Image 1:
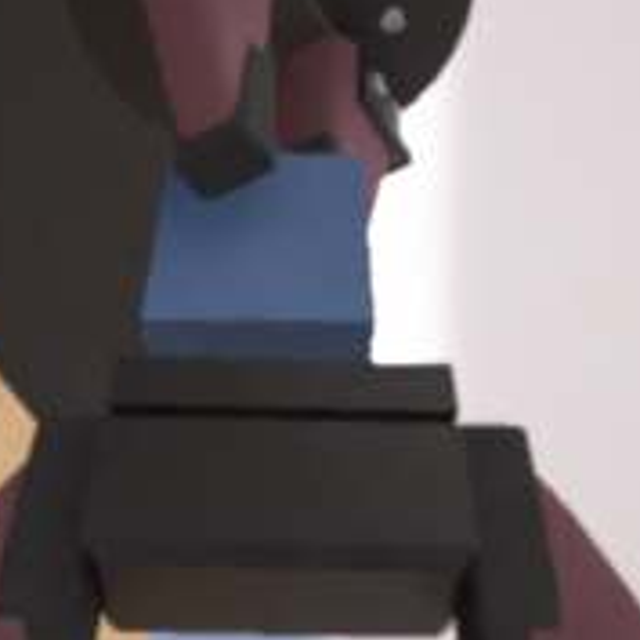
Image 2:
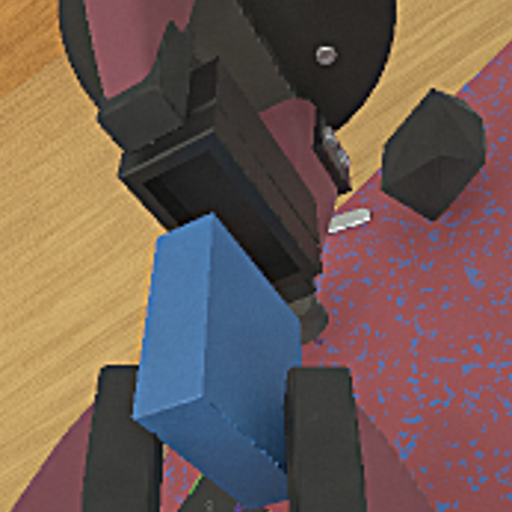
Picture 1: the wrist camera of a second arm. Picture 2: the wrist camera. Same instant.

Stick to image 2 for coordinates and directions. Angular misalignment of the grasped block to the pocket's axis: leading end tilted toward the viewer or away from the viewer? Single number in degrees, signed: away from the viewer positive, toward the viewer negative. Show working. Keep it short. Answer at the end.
Leading end at (232,280)
30 mm back along its center line: (228,436)
If it were straight, that would be at (228,436)
The difference has a component of 0.0 px away from the viewer
At about 3.83 px/mm, that's 0.0 / 3.83 = 0.0 mm
Its rear end leans asin(0.0 / 30) = 0° that way
=> 0
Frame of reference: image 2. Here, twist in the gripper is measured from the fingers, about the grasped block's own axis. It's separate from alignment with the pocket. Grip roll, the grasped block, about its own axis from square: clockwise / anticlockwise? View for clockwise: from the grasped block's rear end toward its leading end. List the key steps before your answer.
Across its leading end, its midline runs from (206,290) to (259,269)
Square in the fingers, that would run from (201,279) to (263,280)
So it's rolled about 31° anticlockwise
=> anticlockwise
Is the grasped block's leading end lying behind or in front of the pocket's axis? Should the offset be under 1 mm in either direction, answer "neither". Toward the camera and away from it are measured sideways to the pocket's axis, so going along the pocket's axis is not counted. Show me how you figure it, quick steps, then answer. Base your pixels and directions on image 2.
Image 2: leading end at (232,280), pocket at (226,229)
Image 1: leading end at (260,347), pocket at (283,406)
Let g be the gap along the axis, d the offset away from image 2's camera, and s the offset to the right in image 2
s ≈ 1.3 mm
In image 2 it looks 8.5 mm out along the axis: 0.67 g + 0.74 d - 0.01 s = 8.5
In image 1 it looks 7.4 mm out along the axis: 0.81 g - 0.32 d + 0.49 s = 7.4
Solving: g = 9.5 mm, d = 2.9 mm
=> behind
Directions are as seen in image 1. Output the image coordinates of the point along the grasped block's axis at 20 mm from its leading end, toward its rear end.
(265,240)
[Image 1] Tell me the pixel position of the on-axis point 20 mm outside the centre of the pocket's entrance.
(285,285)
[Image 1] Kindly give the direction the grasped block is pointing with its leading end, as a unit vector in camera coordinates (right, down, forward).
[-0.01, 0.71, -0.70]
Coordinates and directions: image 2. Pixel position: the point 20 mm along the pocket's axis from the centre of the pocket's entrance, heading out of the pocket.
(223,316)
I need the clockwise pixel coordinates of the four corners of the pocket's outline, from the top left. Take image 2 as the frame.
(141,183), (208,150), (301,271), (241,295)
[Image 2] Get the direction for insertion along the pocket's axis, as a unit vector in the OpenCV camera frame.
[0.01, -0.72, 0.70]
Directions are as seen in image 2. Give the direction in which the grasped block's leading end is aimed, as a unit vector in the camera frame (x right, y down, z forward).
[0.01, -0.72, 0.70]
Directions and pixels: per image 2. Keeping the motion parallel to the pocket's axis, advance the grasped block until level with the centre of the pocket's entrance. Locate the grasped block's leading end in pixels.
(233,242)
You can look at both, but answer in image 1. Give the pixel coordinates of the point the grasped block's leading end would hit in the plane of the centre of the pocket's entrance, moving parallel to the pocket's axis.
(257,408)
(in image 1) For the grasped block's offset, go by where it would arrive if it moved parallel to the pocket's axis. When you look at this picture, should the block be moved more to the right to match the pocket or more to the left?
right
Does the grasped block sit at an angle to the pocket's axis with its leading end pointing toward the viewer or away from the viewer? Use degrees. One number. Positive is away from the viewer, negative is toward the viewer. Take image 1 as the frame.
0
